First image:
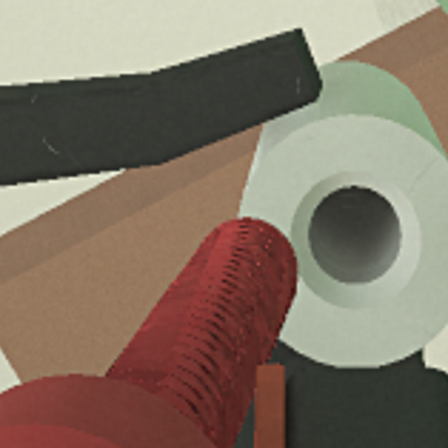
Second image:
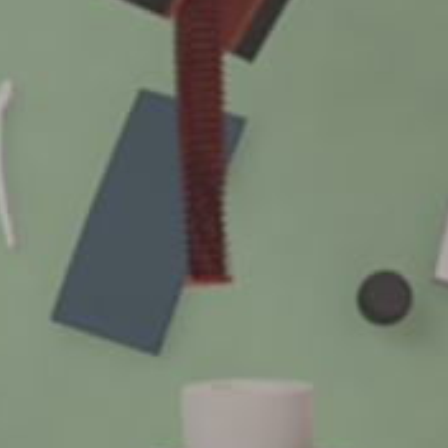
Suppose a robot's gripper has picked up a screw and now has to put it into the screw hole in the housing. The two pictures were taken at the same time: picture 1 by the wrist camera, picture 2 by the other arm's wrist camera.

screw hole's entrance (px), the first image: [355, 239]
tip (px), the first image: [248, 270]
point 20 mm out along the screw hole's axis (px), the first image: [360, 291]
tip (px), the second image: [208, 284]
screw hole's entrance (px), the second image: [247, 386]
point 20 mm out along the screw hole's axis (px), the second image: [245, 286]
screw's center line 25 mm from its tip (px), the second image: [201, 150]
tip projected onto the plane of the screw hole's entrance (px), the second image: [210, 393]
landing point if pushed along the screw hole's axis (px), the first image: [259, 219]
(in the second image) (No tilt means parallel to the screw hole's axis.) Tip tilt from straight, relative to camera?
5° away from the camera.
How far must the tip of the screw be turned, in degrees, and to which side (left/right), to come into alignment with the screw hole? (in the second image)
3 degrees, left
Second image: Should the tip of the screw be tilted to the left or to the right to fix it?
The tip should be tilted to the left.
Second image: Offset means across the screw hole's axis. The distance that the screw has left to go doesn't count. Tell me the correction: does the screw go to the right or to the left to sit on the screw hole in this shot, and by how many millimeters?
To the right, 7.2 millimeters
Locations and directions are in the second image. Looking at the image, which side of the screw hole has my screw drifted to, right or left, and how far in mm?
Left, 7.2 mm
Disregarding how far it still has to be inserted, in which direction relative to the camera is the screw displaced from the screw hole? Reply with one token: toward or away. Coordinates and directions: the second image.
toward
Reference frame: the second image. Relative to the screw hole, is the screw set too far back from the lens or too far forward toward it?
Too far forward toward the lens, 8.0 mm.
